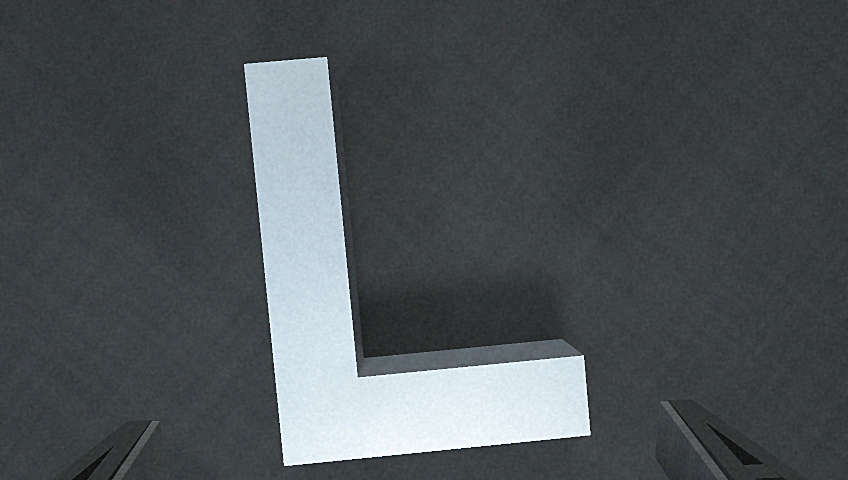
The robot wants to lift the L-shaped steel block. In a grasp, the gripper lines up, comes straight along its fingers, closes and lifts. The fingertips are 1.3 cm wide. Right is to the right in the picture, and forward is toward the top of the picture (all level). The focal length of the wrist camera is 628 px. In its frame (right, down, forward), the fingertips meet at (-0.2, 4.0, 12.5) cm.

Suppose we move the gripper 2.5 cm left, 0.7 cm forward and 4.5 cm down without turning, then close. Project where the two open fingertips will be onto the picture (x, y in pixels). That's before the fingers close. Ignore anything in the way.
(135, 364) and (501, 350)

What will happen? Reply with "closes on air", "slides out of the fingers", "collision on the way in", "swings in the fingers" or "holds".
collision on the way in
